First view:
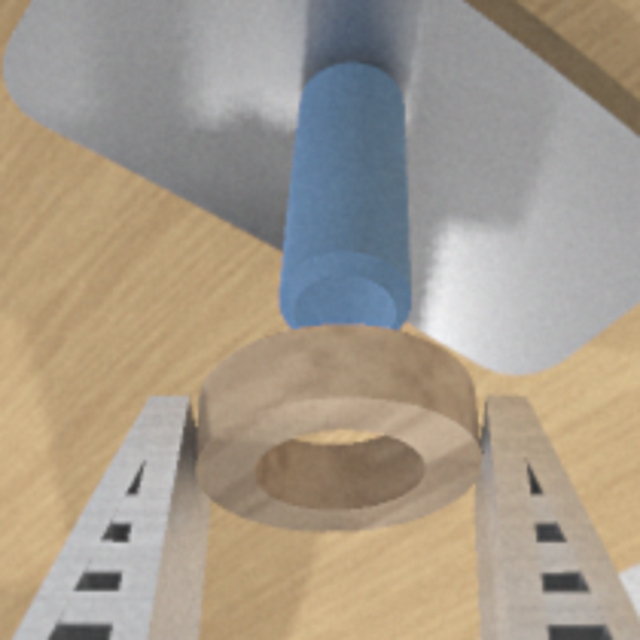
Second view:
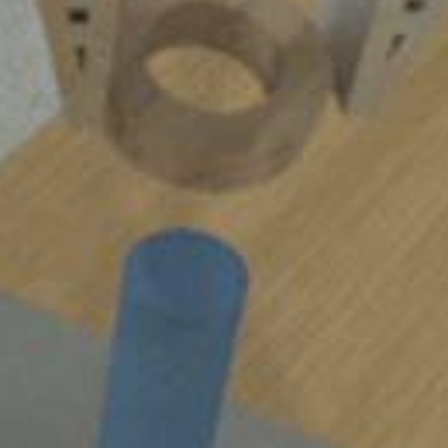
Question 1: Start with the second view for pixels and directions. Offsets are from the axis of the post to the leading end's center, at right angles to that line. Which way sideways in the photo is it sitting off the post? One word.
left
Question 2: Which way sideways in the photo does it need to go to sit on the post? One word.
right
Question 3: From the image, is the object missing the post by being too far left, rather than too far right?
Yes
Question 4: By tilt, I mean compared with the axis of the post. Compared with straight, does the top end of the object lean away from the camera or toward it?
toward
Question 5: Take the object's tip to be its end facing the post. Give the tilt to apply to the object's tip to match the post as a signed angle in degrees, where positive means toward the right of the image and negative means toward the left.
+6°
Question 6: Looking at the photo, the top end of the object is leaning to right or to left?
right
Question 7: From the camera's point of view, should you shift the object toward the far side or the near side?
The near side
